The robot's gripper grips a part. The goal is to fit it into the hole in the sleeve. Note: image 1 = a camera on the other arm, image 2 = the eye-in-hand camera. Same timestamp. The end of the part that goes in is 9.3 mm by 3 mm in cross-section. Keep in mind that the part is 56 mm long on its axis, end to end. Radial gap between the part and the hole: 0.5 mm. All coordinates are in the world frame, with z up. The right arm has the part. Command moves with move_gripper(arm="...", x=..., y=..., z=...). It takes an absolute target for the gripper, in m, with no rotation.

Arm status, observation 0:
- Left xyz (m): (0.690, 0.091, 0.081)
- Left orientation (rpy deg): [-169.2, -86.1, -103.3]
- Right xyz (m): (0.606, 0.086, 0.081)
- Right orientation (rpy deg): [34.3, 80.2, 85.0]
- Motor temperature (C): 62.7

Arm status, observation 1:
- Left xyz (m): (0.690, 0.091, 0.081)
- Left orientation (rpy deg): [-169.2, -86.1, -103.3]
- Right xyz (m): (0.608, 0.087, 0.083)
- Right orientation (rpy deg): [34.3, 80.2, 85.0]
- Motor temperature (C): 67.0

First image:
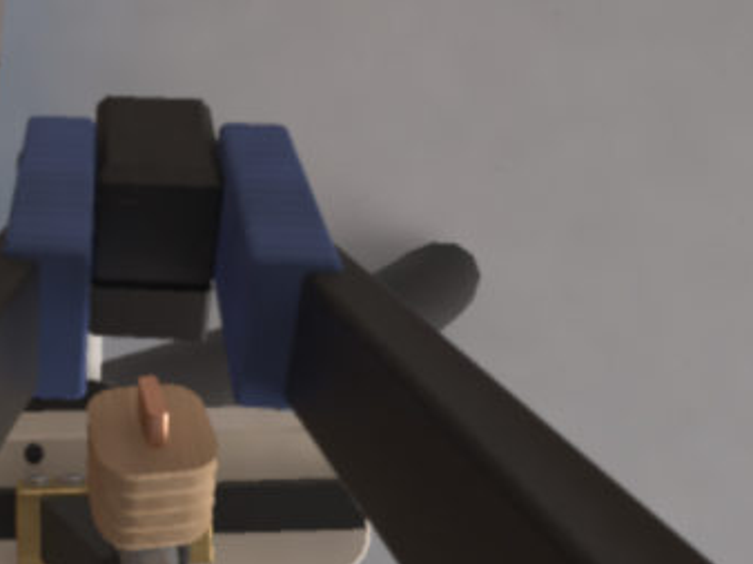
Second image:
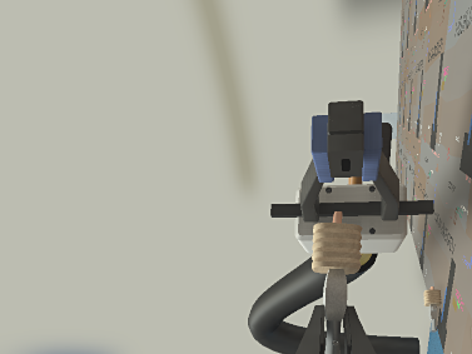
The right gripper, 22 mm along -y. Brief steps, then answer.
Now at (0.608, 0.087, 0.083)
Move by (0.000, -0.022, 0.000)
x: 0.608 + 0.000 = 0.608
y: 0.087 - 0.022 = 0.065
z: 0.083 + 0.000 = 0.083
Final answer: move_gripper(arm="right", x=0.608, y=0.065, z=0.083)

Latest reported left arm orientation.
[-169.2, -86.1, -103.3]
